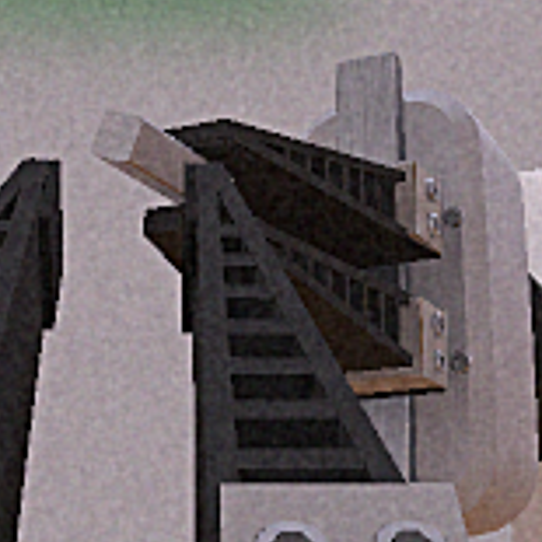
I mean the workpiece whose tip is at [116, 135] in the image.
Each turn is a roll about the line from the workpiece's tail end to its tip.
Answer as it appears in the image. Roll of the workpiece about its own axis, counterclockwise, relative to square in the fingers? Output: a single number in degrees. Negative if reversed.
-19.9

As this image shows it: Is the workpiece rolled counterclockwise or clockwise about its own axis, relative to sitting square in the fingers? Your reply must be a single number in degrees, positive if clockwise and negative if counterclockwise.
19.9

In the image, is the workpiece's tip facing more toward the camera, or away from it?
toward

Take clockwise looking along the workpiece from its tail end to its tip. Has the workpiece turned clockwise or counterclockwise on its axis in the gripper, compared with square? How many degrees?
counterclockwise, 19.9°
